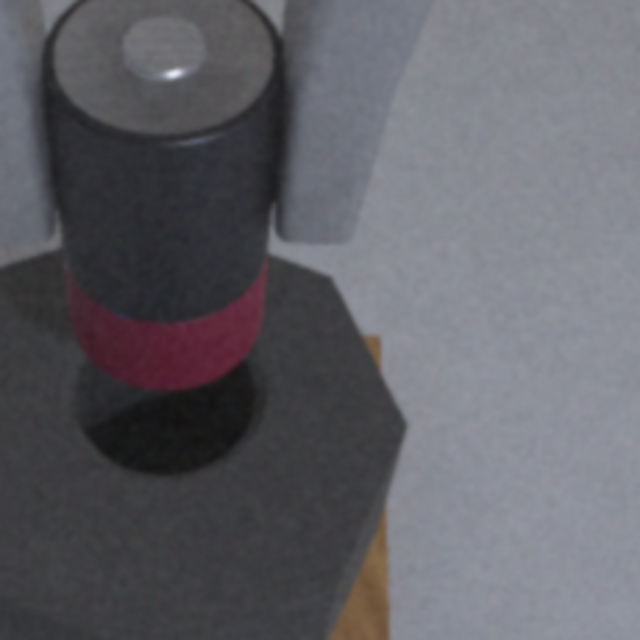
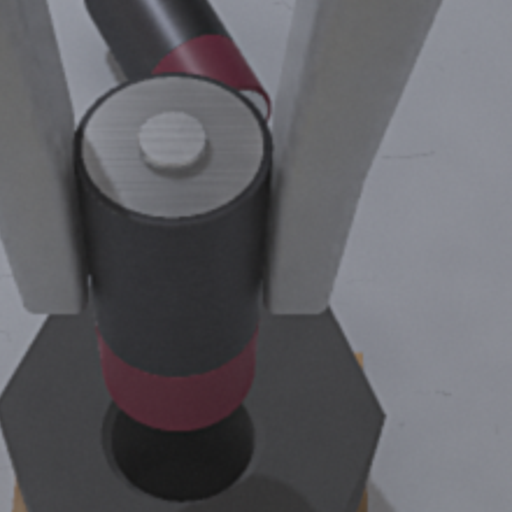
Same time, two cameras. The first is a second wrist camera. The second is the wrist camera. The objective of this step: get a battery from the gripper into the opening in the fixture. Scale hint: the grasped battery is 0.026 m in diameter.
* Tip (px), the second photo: (178, 365)
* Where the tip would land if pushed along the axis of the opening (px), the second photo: (180, 431)
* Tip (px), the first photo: (166, 309)
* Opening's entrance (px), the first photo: (164, 388)
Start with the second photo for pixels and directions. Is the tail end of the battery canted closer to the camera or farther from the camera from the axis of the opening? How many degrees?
0.0 deg
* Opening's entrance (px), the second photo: (183, 433)
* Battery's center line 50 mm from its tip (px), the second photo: (172, 145)
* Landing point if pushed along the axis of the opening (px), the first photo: (167, 390)
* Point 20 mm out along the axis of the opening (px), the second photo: (181, 373)
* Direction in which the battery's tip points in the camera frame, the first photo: [-0.01, 0.38, 0.93]
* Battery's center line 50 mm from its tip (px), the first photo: (163, 52)
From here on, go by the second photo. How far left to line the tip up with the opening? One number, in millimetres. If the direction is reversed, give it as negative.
-0.5
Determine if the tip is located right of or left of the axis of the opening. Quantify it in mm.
Left, 0.5 mm
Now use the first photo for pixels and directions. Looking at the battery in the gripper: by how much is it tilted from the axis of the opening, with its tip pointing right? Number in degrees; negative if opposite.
-0.2
